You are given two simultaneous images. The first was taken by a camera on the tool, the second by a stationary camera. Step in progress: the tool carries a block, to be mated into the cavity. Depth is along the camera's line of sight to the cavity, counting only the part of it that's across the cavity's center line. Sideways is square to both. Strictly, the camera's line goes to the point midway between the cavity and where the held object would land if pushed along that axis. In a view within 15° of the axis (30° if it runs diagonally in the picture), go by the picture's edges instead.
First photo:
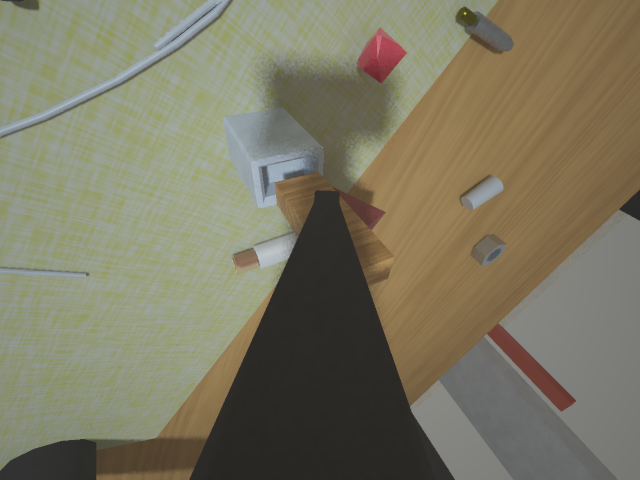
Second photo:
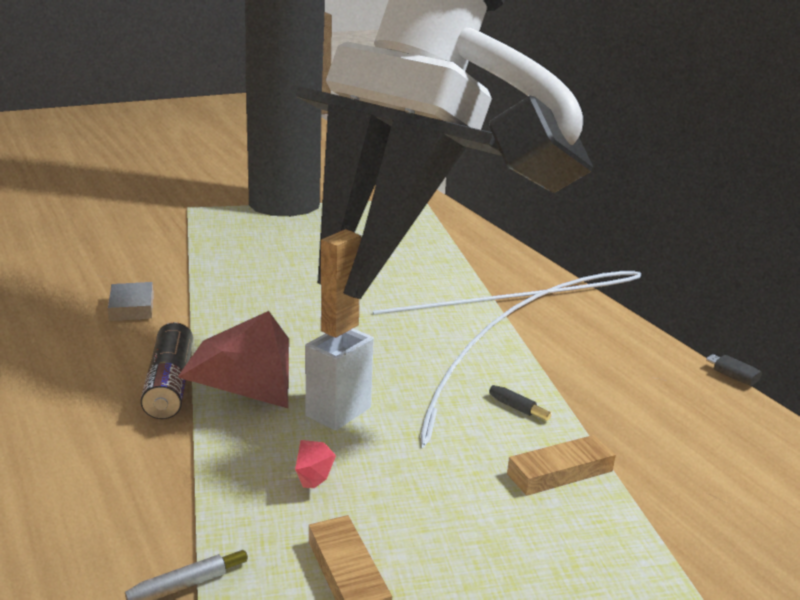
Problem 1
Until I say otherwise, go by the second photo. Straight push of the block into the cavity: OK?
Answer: Yes. It's lined up and straight, so slide it straight in.
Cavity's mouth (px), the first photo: (290, 178)
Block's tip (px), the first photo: (297, 188)
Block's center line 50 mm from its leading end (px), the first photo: (364, 275)
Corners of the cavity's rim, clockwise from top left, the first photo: (262, 169), (314, 157), (314, 187), (266, 199)
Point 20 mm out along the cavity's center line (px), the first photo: (310, 205)
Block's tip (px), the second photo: (340, 328)
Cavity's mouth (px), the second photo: (339, 340)
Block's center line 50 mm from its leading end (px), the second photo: (341, 239)
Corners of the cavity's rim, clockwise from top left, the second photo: (315, 344), (343, 328), (363, 337), (335, 353)
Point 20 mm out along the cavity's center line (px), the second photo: (340, 306)
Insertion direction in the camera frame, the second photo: [-0.05, 0.89, 0.45]
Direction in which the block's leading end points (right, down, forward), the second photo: [-0.05, 0.89, 0.45]
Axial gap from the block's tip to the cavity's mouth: 7.4 mm
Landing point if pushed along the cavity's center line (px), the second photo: (339, 340)
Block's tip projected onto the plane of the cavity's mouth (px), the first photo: (290, 178)
